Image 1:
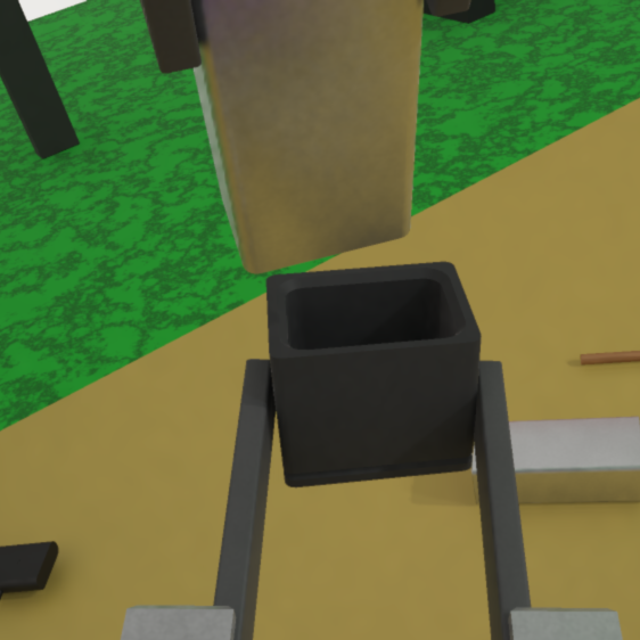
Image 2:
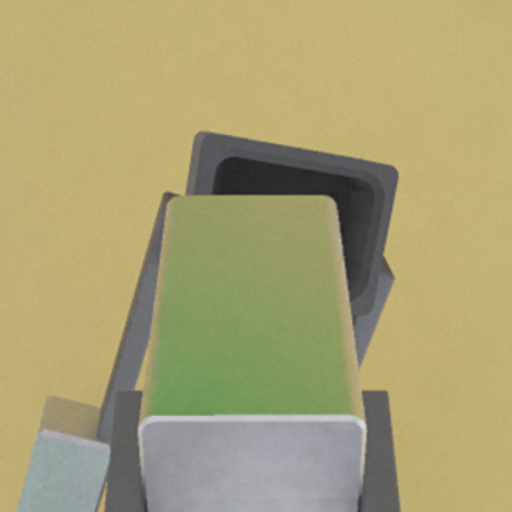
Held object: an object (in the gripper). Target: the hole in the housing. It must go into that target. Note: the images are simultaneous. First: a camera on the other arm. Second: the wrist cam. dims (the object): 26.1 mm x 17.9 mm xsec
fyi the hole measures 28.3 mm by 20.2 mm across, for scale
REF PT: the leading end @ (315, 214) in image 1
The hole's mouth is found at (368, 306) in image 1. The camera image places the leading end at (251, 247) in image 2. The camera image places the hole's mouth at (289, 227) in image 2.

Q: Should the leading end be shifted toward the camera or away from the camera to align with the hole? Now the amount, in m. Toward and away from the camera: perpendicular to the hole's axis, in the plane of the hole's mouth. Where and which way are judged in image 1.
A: 0.0032 m away
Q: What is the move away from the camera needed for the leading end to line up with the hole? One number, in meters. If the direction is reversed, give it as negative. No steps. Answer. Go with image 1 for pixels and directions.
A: 0.0032
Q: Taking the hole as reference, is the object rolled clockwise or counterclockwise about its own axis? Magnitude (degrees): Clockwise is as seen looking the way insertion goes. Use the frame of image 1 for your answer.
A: 11 deg counterclockwise
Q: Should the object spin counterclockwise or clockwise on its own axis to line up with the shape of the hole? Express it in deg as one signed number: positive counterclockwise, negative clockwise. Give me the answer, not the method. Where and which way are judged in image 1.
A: -11
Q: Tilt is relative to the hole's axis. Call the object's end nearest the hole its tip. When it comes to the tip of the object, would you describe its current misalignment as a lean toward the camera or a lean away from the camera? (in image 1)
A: Away
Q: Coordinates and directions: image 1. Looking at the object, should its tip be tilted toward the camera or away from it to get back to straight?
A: toward
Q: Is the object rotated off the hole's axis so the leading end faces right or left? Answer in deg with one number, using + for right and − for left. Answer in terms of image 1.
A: 0
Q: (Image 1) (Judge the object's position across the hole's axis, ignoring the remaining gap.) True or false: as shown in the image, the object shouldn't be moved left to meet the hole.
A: True
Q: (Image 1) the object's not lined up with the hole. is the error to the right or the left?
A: to the left
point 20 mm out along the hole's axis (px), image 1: (365, 197)
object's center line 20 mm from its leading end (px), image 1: (306, 111)
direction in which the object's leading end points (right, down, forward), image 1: [-0.01, 0.48, 0.88]
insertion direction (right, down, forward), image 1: [0.02, 0.77, 0.63]
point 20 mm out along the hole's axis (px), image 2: (305, 239)
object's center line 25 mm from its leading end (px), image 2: (252, 331)
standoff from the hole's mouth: 0.0191 m
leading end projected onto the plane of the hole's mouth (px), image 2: (241, 234)
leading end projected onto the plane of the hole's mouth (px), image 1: (322, 318)
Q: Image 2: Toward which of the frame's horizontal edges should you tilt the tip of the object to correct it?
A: Toward the bottom edge
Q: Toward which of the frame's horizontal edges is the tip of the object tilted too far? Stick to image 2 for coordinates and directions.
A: Toward the top edge
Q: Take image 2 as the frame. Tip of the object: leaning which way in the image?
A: Right
